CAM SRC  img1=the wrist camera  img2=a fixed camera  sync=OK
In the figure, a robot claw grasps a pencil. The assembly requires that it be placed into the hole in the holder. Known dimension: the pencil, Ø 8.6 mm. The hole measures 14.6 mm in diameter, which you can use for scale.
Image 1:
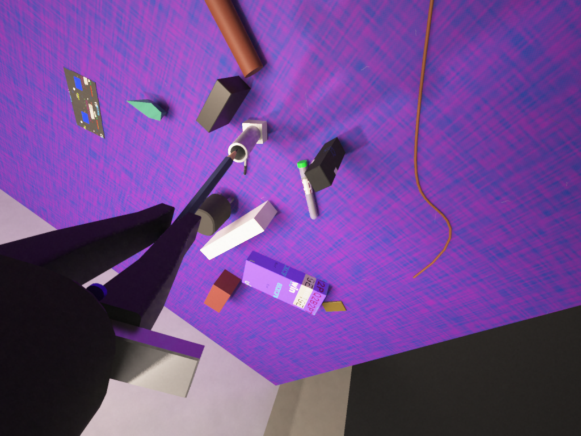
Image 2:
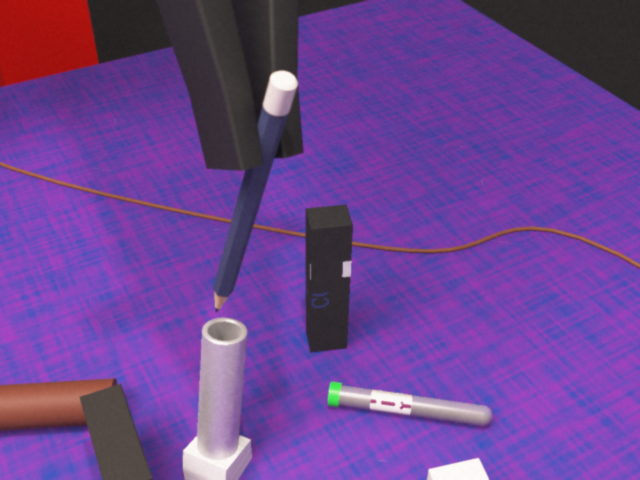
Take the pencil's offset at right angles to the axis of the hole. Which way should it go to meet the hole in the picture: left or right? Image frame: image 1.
Left

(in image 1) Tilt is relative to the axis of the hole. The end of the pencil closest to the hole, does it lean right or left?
It leans right.

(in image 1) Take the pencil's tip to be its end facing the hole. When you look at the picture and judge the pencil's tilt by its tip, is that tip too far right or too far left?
The tip is too far right.

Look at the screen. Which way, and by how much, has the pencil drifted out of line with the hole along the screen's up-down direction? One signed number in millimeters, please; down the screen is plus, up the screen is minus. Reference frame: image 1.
-5.6 mm

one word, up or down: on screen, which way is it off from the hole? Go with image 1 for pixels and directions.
up

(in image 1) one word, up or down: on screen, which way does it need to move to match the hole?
down

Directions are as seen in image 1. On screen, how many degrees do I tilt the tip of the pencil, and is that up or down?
17°, down

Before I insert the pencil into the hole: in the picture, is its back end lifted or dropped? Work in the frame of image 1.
Dropped
